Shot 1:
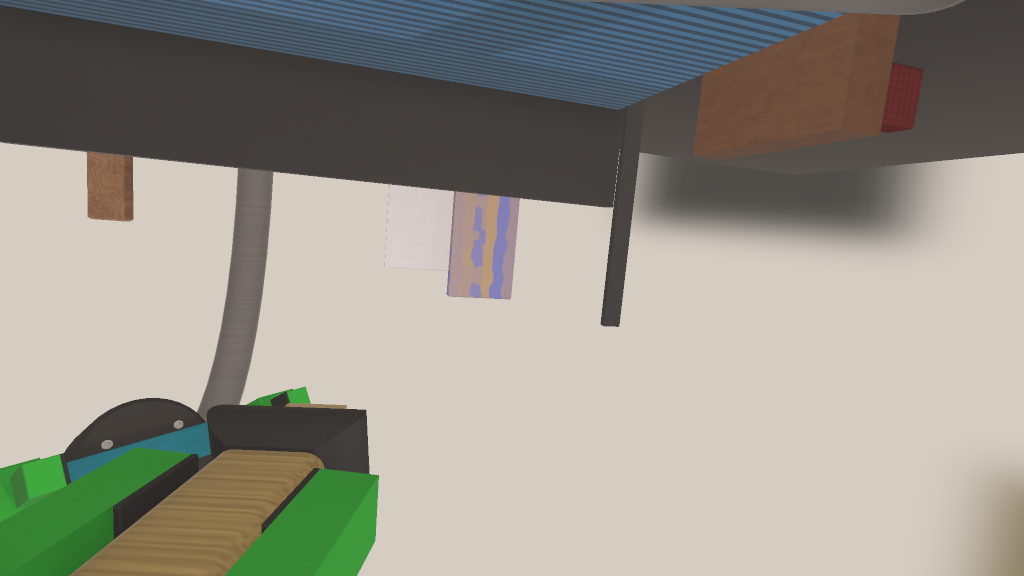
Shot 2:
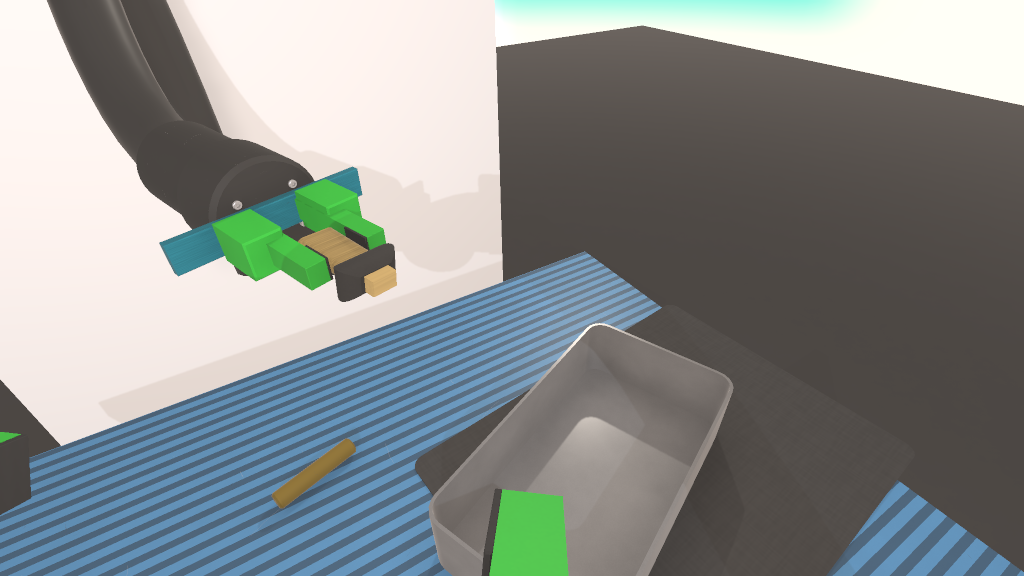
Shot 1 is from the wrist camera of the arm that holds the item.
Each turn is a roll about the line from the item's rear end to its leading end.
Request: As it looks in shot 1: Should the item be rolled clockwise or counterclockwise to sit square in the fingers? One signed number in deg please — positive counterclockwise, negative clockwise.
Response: -4
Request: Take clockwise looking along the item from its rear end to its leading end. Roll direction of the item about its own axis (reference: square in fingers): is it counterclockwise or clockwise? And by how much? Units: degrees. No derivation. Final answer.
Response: 4° counterclockwise
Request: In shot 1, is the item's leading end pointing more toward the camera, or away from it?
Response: Away
